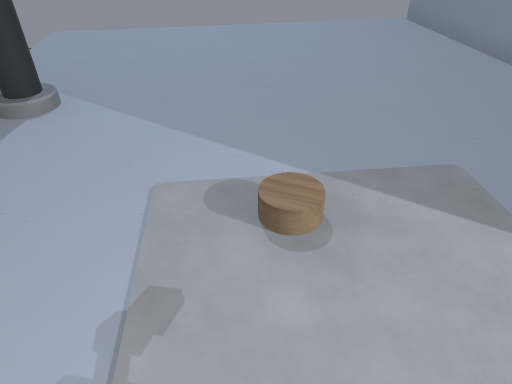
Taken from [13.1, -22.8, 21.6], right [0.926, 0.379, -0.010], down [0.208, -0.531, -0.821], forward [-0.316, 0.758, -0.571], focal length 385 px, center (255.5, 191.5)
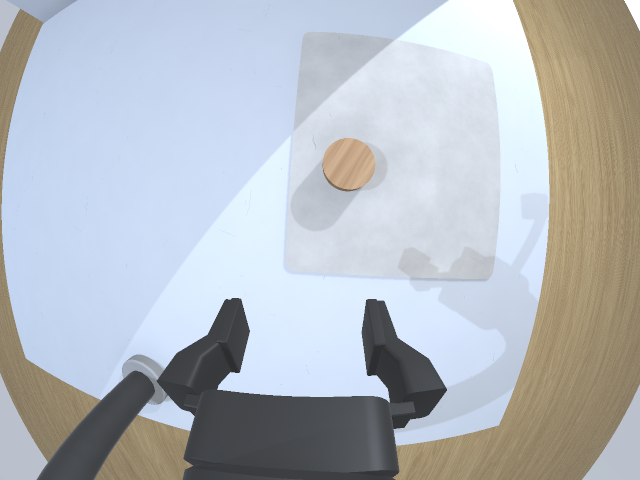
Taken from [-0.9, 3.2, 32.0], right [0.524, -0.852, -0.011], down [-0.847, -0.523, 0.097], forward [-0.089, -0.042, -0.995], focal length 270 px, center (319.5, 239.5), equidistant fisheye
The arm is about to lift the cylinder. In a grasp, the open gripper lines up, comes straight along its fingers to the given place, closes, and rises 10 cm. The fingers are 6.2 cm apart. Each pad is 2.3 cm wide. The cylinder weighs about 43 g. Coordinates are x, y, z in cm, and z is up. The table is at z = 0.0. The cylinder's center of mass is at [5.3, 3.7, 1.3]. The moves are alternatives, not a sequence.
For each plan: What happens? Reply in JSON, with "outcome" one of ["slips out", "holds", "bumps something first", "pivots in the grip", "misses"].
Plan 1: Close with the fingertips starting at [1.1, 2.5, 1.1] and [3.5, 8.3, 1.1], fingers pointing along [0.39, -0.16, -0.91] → {"outcome": "slips out"}
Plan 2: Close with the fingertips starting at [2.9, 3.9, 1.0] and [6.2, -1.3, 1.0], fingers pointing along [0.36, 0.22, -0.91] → {"outcome": "bumps something first"}
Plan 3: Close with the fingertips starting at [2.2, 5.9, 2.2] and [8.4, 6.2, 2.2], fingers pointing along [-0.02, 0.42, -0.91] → {"outcome": "holds"}
